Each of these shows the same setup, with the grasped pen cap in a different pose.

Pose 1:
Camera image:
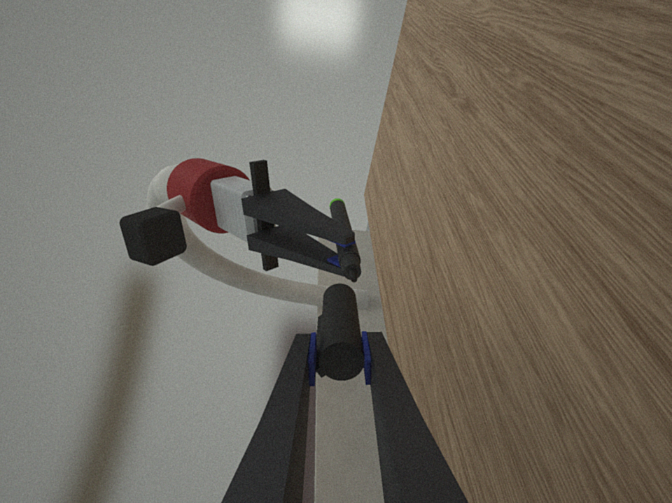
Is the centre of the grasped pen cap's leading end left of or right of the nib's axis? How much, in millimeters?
8.1 mm left

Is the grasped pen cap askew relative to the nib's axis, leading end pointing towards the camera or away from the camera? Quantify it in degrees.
6.8 deg away

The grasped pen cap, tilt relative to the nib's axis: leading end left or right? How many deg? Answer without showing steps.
2.3 deg right

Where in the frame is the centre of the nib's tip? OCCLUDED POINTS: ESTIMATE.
[354, 279]

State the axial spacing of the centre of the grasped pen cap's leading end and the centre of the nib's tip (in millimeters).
30.6

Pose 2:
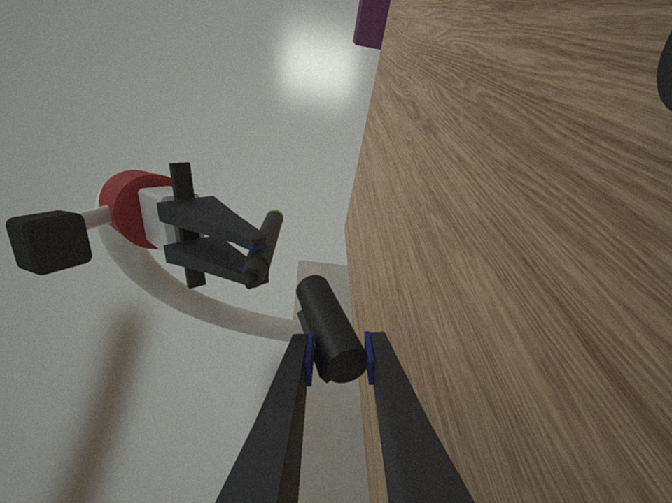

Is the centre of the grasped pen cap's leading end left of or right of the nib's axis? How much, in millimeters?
25.6 mm right

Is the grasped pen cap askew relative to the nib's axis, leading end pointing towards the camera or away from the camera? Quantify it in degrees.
6.8 deg towards

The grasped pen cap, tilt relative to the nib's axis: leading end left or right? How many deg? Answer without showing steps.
15.4 deg left

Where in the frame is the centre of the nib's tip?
[249, 285]

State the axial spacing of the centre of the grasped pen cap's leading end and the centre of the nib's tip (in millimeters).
4.4

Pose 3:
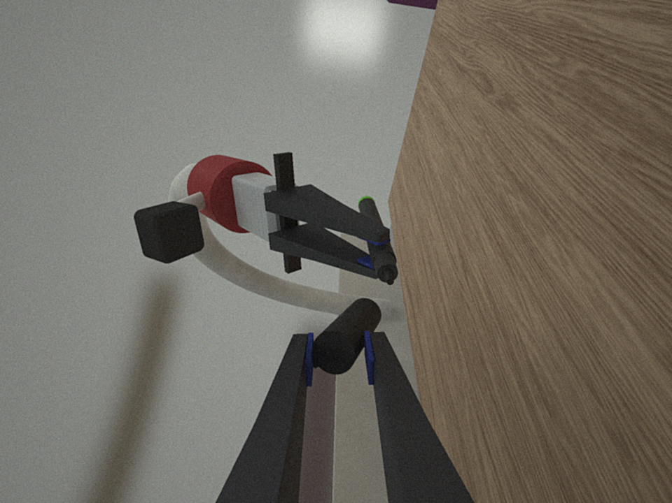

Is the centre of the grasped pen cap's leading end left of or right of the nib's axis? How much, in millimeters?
13.4 mm left

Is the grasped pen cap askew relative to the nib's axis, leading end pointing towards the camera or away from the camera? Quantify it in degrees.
20.6 deg away

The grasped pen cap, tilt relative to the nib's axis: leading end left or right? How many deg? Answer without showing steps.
13.4 deg right

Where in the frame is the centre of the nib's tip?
[390, 282]

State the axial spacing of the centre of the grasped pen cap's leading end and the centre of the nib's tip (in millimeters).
11.0

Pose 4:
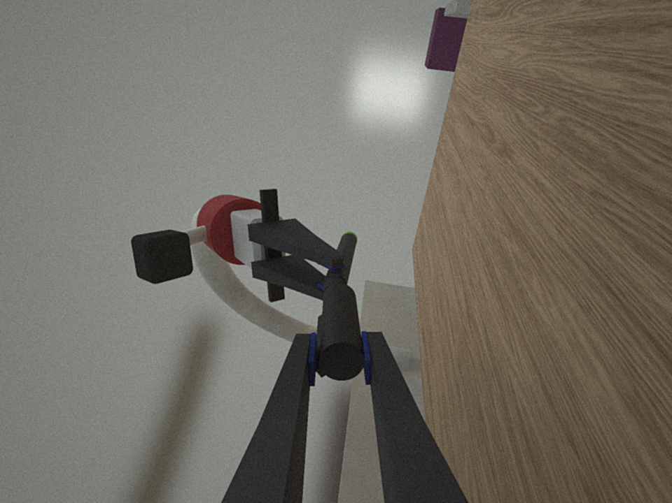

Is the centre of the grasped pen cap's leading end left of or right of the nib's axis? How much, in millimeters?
3.7 mm right

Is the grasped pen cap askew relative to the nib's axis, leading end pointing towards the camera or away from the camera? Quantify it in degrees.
1.5 deg towards

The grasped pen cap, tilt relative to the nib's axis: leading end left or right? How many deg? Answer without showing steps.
7.2 deg left

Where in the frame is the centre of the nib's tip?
[329, 301]

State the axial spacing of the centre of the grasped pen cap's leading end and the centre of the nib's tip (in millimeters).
12.4

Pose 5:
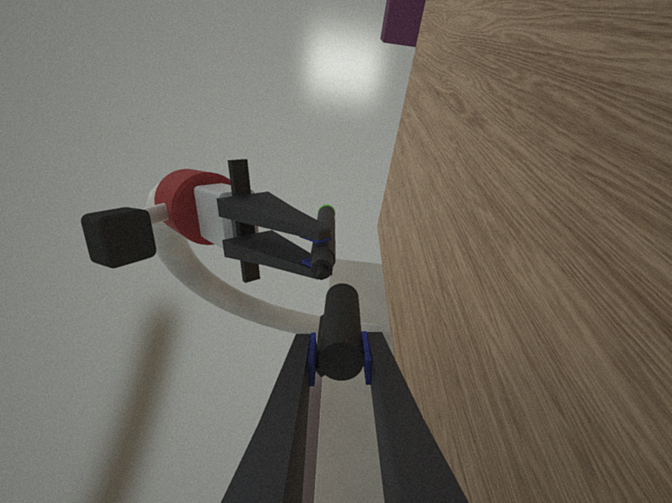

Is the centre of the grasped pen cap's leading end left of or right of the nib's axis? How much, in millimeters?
8.9 mm right

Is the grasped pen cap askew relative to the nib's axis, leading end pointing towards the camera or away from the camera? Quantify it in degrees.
0.1 deg towards

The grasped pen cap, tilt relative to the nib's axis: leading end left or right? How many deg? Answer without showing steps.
1.7 deg right

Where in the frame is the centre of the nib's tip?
[321, 276]

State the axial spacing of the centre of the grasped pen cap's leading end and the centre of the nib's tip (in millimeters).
3.3

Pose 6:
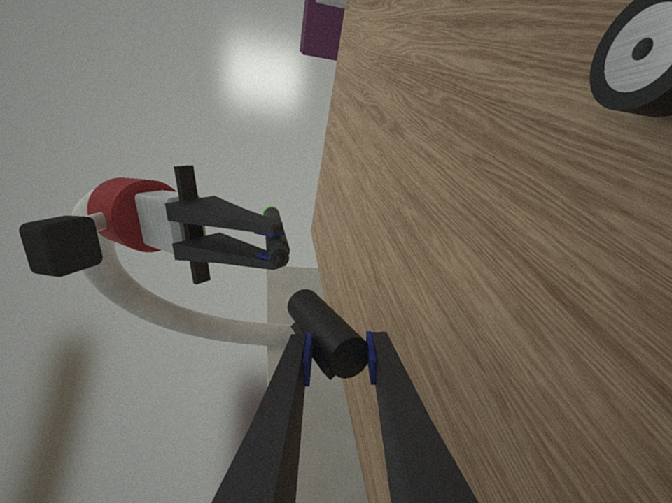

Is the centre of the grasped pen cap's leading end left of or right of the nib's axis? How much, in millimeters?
5.5 mm right

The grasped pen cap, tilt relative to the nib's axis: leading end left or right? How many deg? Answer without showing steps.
12.6 deg left

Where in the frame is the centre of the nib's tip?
[280, 263]

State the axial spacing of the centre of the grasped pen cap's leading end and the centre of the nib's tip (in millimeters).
30.1

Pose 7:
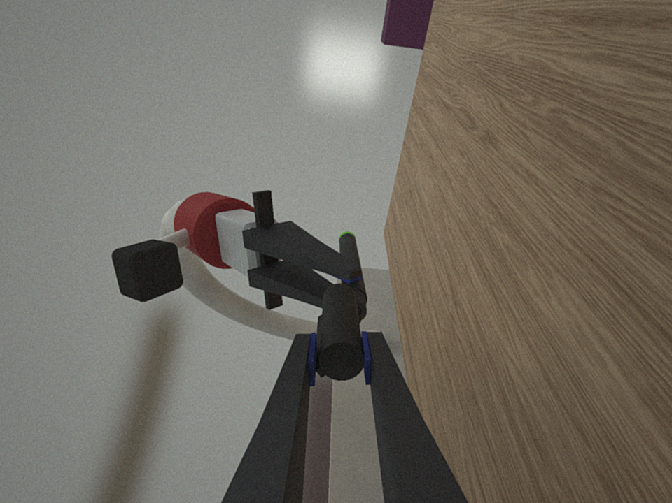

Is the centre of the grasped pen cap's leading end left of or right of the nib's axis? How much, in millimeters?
6.8 mm left

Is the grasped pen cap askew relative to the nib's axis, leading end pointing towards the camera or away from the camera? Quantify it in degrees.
0.0 deg

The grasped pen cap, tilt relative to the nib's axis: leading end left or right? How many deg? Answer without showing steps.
0.0 deg

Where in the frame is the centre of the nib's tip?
[357, 321]

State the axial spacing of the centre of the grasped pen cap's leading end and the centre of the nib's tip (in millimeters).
1.0

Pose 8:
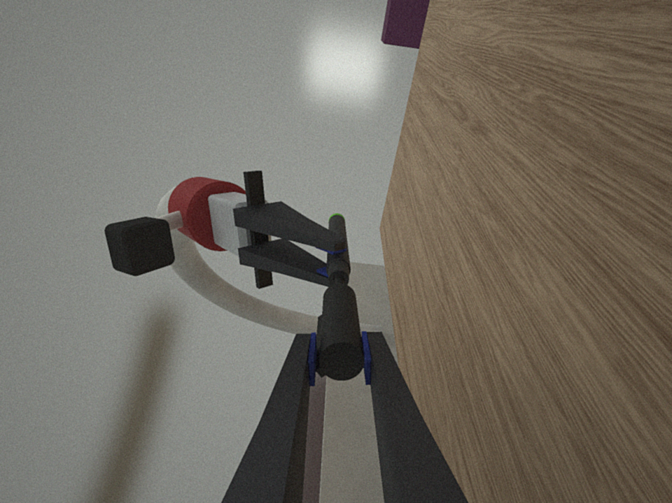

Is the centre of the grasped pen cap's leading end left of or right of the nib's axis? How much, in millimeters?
0.0 mm

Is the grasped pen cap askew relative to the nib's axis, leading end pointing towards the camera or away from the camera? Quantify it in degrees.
0.0 deg

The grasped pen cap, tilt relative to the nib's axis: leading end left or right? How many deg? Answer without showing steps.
0.0 deg

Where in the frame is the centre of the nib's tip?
[339, 287]

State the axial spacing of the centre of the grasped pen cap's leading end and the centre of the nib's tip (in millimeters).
11.2
